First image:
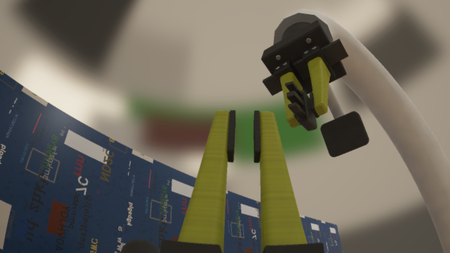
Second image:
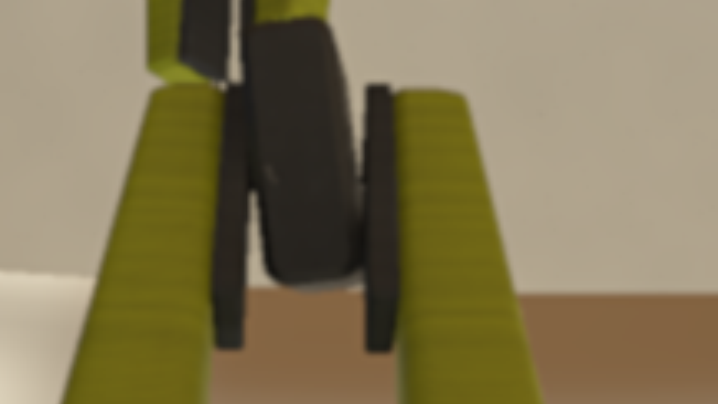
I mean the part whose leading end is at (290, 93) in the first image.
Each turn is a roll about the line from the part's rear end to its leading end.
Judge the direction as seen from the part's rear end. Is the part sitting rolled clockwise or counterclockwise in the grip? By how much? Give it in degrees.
Counterclockwise, 8 deg

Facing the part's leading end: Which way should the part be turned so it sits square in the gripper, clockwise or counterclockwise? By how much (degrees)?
Counterclockwise, 8 deg

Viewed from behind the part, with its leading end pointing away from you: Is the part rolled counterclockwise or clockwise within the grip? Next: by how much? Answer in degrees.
Counterclockwise, 8 deg

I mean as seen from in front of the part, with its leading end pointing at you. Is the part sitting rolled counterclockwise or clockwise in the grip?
Clockwise
